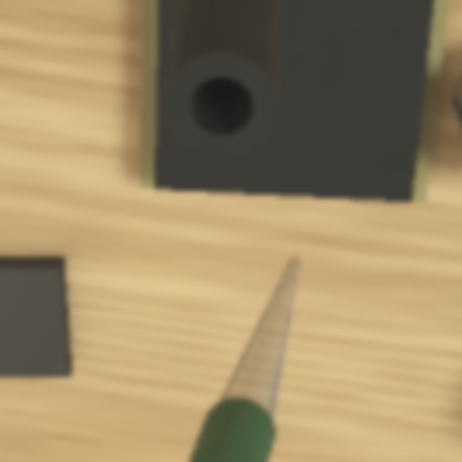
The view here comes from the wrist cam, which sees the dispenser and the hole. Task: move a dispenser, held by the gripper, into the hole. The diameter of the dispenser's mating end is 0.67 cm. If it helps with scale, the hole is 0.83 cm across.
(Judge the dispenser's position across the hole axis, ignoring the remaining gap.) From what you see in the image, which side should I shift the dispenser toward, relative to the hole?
The left

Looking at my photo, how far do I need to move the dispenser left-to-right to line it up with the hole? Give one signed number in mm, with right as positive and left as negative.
-10 mm

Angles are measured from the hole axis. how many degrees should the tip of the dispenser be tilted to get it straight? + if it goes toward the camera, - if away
+6°

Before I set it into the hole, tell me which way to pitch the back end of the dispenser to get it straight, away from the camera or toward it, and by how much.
Away from the camera by 6°

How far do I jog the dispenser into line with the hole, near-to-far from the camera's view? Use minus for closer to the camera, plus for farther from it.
-16 mm

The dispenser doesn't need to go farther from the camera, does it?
No, it doesn't.

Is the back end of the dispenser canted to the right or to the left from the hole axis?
Left
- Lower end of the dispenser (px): (295, 260)
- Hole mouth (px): (221, 106)
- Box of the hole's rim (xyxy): [190, 77, 253, 135]
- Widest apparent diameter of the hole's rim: 64 px
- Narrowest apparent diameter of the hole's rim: 58 px
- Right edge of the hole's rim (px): (253, 107)
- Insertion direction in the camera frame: [0.04, -0.53, 0.85]
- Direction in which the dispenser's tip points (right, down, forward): [0.18, -0.42, 0.89]
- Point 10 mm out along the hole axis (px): (219, 140)
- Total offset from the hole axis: 19 mm
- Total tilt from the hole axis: 10°
